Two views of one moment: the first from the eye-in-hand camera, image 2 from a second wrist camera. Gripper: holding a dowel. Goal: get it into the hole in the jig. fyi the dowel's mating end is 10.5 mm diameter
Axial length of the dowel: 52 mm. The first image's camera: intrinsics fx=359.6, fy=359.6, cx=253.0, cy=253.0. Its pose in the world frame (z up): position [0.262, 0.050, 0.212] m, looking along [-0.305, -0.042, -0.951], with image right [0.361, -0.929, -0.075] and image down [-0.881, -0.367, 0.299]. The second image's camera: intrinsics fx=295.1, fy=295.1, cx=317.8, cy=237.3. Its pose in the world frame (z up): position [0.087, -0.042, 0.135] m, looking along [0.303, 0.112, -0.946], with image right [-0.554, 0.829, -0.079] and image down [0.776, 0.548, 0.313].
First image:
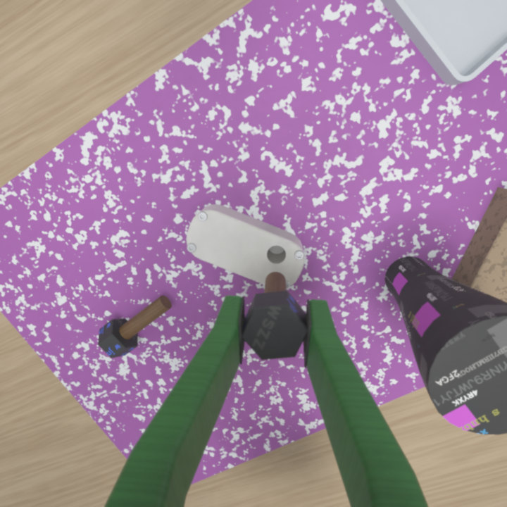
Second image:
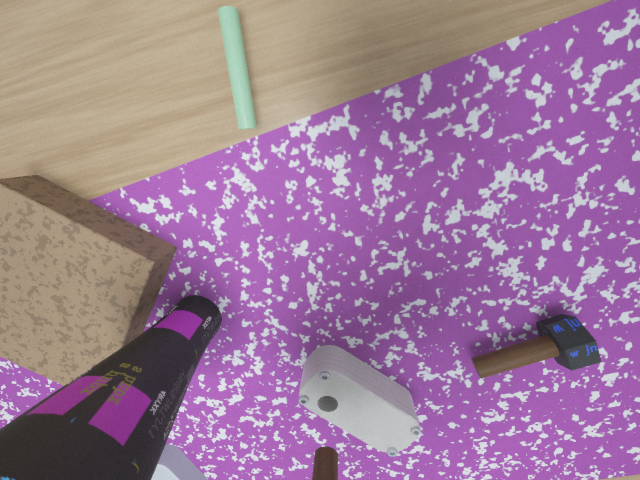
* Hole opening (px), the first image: (276, 254)
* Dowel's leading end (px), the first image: (275, 281)
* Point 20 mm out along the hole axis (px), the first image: (275, 266)
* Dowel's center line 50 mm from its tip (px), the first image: (274, 331)
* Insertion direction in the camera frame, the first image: [0.07, -0.30, 0.95]
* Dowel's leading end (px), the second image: (326, 455)
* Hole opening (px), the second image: (327, 404)
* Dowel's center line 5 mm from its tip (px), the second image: (325, 466)
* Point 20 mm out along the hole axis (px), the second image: (325, 439)
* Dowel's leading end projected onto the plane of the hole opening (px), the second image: (329, 397)
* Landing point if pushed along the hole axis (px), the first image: (276, 262)

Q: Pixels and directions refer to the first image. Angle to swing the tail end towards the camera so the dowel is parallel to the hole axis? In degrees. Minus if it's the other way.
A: 0

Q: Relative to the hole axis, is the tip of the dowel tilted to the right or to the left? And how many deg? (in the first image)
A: Left, 1°

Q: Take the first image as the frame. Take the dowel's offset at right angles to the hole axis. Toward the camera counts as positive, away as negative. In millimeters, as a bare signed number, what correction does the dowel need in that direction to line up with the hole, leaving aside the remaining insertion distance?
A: 4.5

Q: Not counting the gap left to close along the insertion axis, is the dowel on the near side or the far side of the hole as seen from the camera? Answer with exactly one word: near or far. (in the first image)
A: far
